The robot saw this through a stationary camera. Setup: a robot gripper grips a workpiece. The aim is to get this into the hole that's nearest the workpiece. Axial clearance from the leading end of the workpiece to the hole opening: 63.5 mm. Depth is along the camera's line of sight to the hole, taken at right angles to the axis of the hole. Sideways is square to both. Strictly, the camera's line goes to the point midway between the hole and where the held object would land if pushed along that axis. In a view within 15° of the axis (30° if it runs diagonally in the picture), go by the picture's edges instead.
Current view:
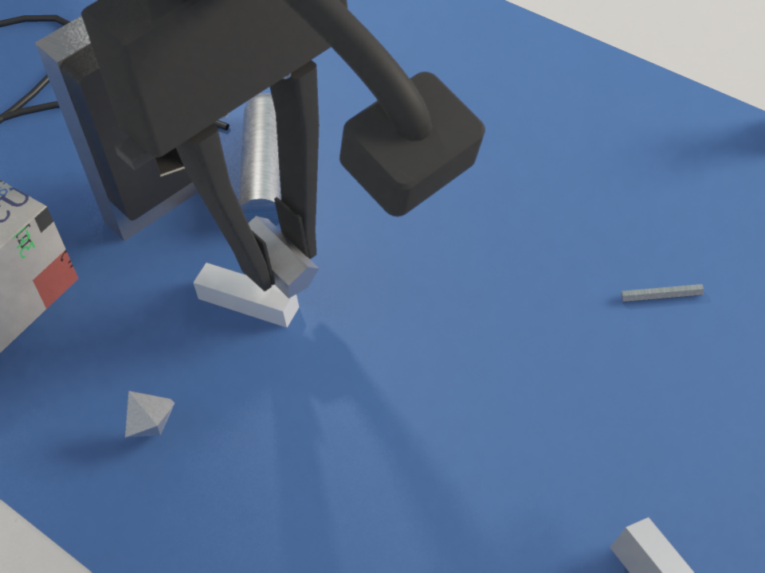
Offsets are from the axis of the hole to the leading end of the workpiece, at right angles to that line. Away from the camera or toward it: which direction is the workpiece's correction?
Toward the camera.
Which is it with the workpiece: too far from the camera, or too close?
Too far from the camera, 9.7 mm.
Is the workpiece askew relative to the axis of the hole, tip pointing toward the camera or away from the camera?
Toward
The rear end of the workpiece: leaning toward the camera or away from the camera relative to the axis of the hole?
Away
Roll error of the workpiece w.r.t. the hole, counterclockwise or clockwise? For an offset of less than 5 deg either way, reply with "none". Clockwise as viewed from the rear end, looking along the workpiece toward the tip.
none
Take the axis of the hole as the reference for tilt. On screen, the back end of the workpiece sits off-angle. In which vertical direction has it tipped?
Down
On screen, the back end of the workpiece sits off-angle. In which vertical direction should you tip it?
Up
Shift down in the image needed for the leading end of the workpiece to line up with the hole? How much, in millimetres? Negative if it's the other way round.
-3.2
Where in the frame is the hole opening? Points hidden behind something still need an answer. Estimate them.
(174, 155)
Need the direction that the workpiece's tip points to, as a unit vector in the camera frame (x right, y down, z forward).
[-0.69, -0.65, 0.31]
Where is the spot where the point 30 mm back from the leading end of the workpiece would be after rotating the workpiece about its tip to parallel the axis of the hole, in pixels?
(287, 263)
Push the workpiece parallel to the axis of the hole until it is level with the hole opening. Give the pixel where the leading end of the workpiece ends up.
(179, 167)
